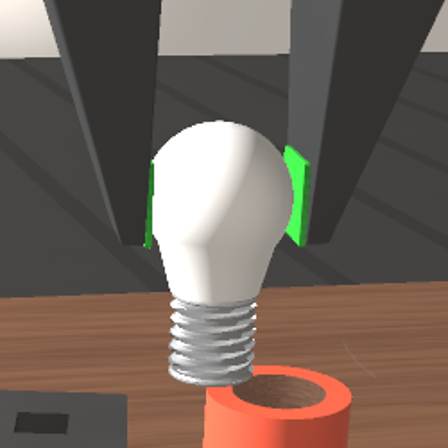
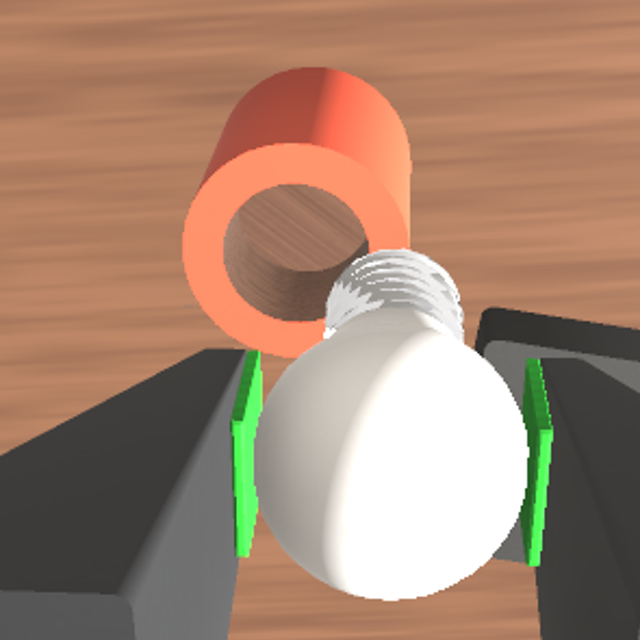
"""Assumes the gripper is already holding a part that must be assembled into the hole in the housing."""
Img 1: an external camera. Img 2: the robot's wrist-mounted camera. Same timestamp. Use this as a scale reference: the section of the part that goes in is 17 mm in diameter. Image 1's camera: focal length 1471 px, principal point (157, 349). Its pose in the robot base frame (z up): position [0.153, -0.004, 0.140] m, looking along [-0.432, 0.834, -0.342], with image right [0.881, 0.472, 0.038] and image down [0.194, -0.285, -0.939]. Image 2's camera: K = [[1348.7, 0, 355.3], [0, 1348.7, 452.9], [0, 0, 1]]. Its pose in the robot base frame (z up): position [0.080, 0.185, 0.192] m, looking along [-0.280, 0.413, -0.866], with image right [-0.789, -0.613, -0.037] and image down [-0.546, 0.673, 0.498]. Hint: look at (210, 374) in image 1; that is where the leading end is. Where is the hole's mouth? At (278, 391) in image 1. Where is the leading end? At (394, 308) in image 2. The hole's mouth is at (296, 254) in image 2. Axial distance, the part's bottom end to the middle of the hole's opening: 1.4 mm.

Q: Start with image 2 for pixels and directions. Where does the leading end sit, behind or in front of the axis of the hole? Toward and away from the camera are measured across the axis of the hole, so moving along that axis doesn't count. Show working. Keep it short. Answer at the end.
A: Image 2: leading end at (394, 308), hole at (296, 254)
Image 1: leading end at (210, 374), hole at (278, 391)
Let g be the gap along the axis, d the offset away from image 2's camera, and s the offset to the right in image 2
s ≈ 12.9 mm
In image 2 it looks 3.9 mm out along the axis: 0.37 g + 0.92 d - 0.09 s = 3.9
In image 1 it looks 2.3 mm out along the axis: 0.93 g + 0.36 d - 0.06 s = 2.3
Solving: g = 1.4 mm, d = 4.9 mm
Answer: behind
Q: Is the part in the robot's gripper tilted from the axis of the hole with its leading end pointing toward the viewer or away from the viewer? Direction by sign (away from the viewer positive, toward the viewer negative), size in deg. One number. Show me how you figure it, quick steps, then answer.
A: If it were straight, the part would be seen about 24° from end-on
It's seen about 26° from end-on
Its tail end leans 26 - 24 = 2° away from the viewer, so its leading end points toward the viewer
Answer: -2
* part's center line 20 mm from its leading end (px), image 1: (215, 275)
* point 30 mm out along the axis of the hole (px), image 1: (289, 241)
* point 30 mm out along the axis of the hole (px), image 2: (274, 362)
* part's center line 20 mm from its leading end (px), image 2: (392, 387)
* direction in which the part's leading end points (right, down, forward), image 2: [0.04, -0.53, 0.84]
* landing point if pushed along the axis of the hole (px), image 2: (395, 304)
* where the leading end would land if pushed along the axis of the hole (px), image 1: (210, 380)
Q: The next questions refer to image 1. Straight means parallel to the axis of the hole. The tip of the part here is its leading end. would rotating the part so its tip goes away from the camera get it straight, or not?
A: yes
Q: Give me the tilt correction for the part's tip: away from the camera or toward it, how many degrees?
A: Away from the camera, 2°
